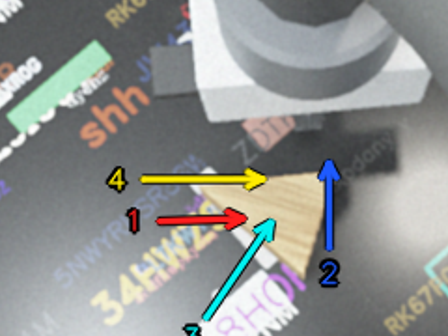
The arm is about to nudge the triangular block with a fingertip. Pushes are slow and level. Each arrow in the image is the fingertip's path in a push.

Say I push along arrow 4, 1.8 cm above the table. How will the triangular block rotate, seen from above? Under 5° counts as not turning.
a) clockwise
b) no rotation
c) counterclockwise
b
